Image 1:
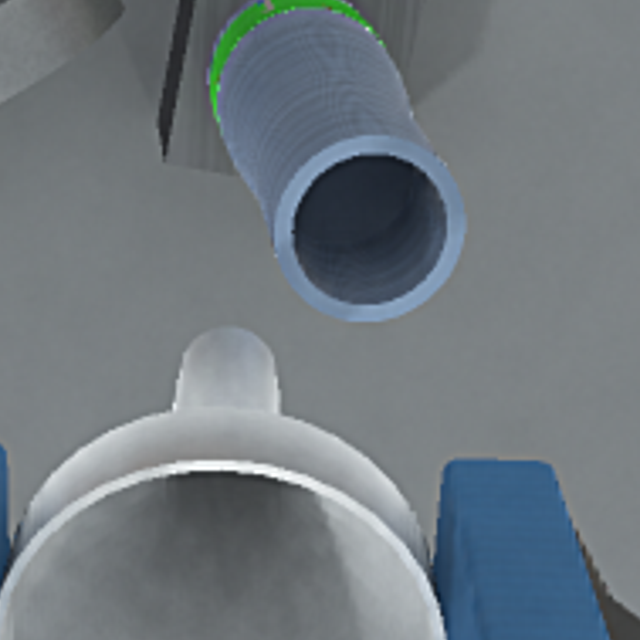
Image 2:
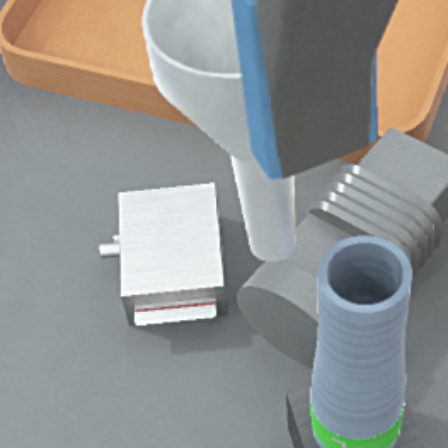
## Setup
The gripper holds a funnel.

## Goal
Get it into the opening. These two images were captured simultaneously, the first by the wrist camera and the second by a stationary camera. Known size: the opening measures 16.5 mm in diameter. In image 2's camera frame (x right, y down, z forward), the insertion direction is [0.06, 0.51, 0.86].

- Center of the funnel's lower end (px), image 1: [228, 370]
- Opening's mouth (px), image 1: [370, 230]
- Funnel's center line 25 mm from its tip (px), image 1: [224, 470]
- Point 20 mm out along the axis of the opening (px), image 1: [401, 295]
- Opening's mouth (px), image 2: [364, 273]
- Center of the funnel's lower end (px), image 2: [273, 244]
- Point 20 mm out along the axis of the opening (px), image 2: [368, 215]
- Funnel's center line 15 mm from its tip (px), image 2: [267, 195]
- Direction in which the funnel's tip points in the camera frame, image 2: [0.10, 0.58, 0.81]
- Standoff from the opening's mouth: 2.0 mm
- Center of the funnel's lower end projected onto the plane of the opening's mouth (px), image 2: [273, 249]
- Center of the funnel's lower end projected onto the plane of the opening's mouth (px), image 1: [227, 364]

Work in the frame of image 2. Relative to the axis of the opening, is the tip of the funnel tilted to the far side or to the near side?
Near side

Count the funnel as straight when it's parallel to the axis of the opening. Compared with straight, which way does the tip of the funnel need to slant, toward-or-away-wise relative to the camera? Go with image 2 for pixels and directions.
Away from the camera

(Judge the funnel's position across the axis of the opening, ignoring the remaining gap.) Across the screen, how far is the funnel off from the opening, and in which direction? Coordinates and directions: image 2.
19.9 mm to the left

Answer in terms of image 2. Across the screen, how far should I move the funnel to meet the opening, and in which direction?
19.9 mm to the right

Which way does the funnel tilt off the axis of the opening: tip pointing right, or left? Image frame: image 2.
Right

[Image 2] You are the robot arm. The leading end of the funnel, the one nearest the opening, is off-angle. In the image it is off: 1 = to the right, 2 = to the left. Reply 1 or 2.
1

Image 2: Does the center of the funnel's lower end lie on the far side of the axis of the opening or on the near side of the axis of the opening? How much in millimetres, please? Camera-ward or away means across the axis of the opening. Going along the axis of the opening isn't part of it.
6.6 mm to the far side

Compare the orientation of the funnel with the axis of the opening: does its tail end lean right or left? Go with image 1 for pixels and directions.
Left
